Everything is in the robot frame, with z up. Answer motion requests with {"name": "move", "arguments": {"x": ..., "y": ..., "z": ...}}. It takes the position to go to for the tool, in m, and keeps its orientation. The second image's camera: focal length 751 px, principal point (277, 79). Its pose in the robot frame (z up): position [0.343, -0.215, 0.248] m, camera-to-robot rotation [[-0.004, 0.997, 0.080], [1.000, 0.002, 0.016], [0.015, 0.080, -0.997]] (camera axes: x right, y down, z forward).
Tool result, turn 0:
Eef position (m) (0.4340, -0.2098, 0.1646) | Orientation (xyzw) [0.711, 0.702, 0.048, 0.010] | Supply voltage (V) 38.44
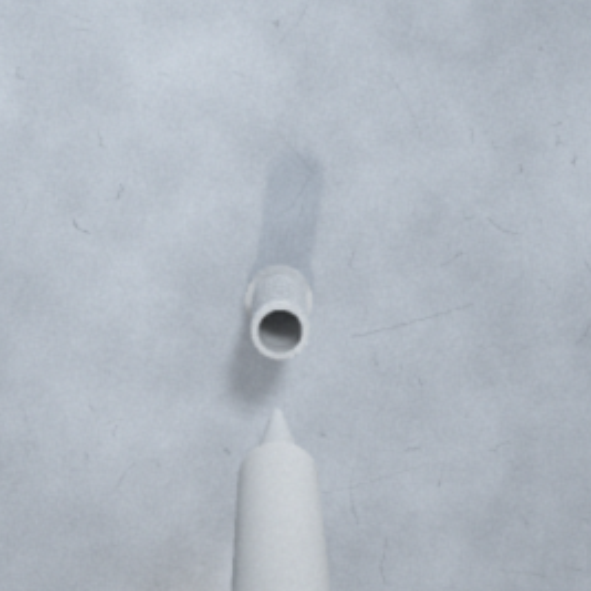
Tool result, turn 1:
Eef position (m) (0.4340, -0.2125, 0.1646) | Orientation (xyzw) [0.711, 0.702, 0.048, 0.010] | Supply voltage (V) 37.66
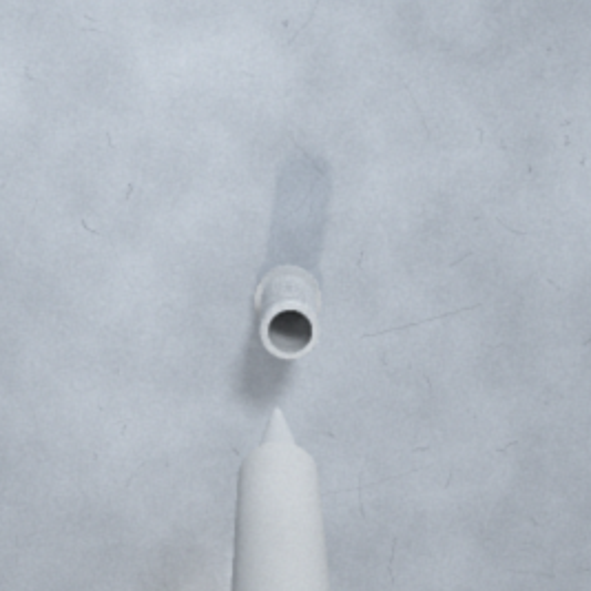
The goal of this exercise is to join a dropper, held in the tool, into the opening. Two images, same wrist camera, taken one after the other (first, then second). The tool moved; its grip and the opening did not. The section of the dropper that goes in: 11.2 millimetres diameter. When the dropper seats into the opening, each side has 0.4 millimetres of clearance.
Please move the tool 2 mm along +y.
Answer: {"name": "move", "arguments": {"x": 0.4340, "y": -0.2105, "z": 0.1646}}
